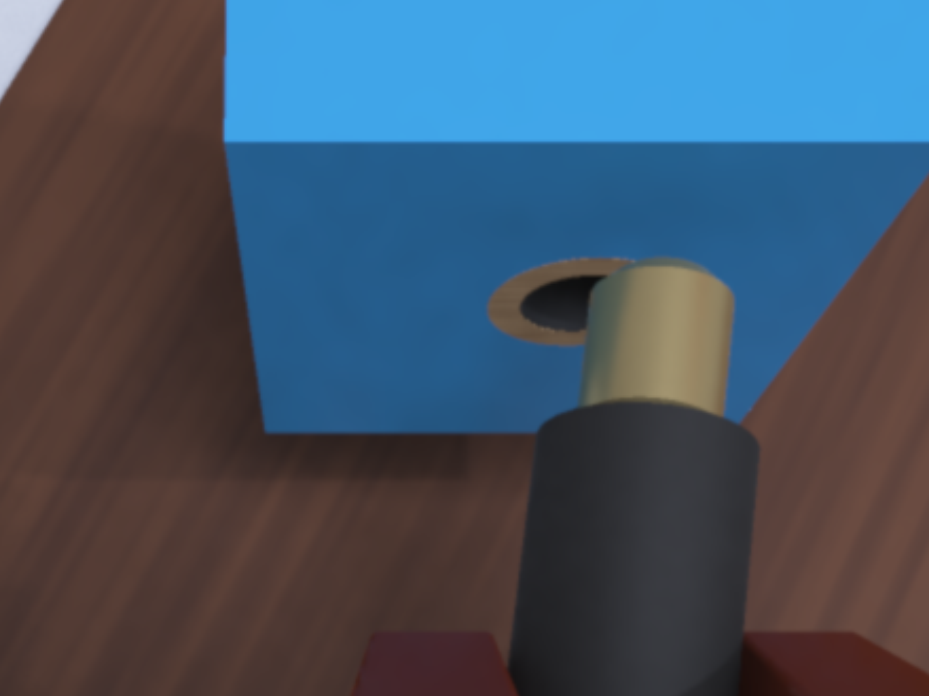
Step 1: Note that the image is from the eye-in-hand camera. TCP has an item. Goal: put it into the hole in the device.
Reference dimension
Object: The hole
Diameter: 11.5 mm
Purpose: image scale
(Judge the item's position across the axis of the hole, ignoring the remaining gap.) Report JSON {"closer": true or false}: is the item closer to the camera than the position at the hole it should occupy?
{"closer": true}
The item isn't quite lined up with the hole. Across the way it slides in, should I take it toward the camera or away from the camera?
away
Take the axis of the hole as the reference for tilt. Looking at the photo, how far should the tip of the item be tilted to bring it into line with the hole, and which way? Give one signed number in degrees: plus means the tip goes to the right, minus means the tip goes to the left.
-8°
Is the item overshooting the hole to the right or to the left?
right
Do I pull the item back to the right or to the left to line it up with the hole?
left
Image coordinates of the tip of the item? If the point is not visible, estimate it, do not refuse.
(663,282)
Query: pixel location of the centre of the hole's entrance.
(582,304)
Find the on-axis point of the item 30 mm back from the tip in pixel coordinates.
(624,645)
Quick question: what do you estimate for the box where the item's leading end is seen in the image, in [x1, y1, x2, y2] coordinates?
[613, 257, 713, 305]
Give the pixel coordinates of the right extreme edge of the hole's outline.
(646,298)
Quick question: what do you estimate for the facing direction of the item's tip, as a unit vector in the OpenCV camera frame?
[0.14, -0.97, 0.18]
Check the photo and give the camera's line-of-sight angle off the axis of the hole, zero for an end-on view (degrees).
64°
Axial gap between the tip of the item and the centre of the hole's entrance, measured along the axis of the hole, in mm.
6 mm
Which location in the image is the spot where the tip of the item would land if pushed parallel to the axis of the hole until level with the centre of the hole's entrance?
(660,213)
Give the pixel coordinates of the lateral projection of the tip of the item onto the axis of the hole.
(584,365)
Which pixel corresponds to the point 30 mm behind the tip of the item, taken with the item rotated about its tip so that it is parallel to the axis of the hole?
(680,649)
